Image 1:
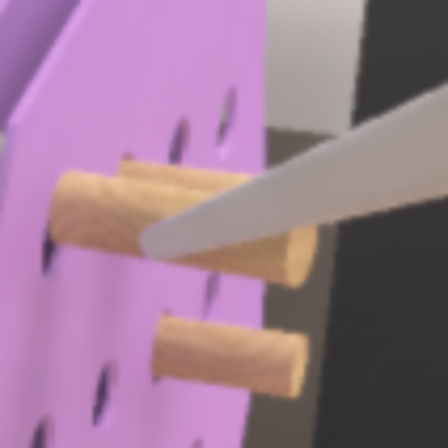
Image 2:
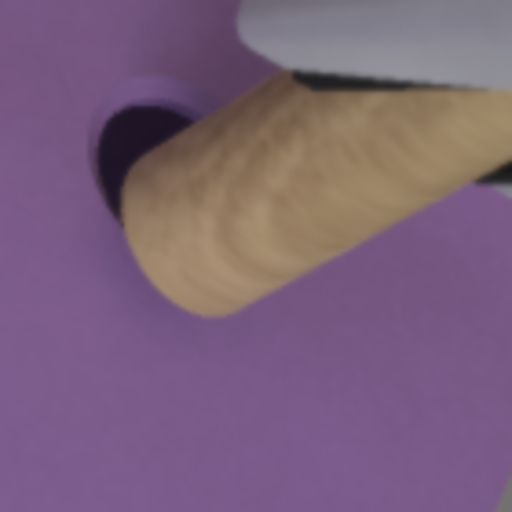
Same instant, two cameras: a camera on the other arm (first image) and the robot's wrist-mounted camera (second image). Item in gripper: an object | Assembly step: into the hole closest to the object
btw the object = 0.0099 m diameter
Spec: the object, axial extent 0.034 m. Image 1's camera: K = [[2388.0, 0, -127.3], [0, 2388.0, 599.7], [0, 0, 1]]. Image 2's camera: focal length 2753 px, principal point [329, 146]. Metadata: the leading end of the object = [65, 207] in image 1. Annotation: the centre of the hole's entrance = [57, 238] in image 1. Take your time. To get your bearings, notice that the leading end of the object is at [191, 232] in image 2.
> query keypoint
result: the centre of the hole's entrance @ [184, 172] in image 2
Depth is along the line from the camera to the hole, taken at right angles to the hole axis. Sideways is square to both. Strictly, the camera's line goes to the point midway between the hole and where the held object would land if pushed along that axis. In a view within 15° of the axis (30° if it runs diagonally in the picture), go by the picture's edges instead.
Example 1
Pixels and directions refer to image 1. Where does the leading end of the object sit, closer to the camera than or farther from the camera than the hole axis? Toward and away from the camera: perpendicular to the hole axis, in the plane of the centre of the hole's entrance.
closer
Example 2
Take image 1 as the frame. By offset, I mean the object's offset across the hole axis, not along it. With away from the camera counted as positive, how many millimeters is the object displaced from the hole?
-1.3 mm
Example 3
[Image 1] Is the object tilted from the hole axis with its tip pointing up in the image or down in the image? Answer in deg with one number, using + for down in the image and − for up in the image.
-2
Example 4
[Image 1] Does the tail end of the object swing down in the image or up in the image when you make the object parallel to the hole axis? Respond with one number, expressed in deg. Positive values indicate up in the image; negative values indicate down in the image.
2
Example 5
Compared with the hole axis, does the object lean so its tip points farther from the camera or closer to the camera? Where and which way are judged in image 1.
farther
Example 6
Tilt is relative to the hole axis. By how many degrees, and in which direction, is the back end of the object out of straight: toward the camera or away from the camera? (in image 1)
9°, toward the camera
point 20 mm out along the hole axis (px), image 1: [200, 258]
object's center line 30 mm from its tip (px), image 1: [274, 243]
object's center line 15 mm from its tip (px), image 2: [381, 121]
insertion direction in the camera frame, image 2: [-0.55, 0.47, 0.69]
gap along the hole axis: 1.0 mm
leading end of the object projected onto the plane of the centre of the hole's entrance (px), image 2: [182, 240]
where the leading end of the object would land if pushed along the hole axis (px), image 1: [58, 206]
